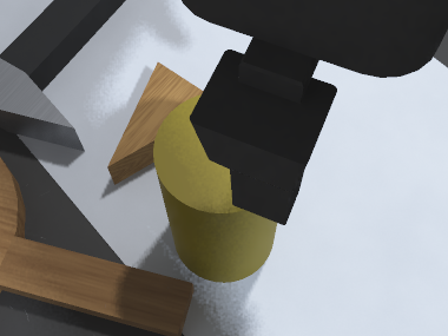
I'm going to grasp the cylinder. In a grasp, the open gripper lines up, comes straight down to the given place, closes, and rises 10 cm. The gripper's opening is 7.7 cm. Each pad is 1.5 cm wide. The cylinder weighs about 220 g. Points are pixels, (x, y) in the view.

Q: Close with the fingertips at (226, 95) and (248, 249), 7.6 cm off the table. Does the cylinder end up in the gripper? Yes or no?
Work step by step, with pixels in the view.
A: Way in: clear.
The fingers overlap it by 2.4 cm from their tips.
Width at the pads: 5.5 cm
Once gripped, the pads press on it head-on.
Weight: about 220 g
Center of mass: (223, 197), 0.7 cm horizontally from the middle of where it's gripped
The pads can hold that.
Answer: Yes
